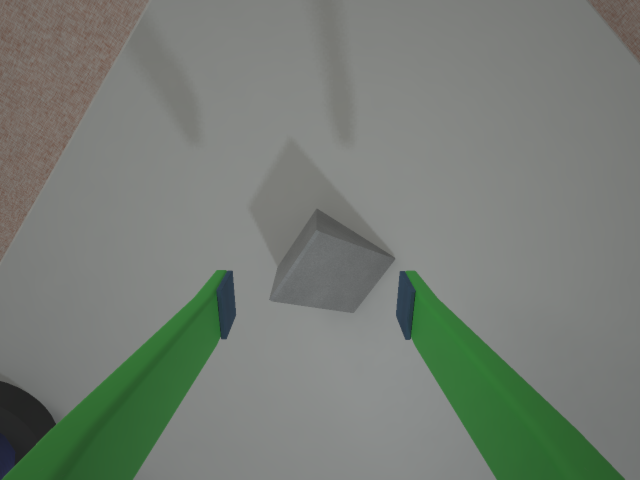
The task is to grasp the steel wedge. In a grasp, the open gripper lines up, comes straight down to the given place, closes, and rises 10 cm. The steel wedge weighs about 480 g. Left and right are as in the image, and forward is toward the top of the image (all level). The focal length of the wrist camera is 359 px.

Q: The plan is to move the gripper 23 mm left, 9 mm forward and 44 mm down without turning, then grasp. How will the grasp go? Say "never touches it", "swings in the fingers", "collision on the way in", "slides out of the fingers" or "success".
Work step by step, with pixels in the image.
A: Open fingertips: (207, 240) and (338, 240)
Their height above the table: 26 mm
Way in: a finger hits the steel wedge at (340, 239).
Answer: collision on the way in
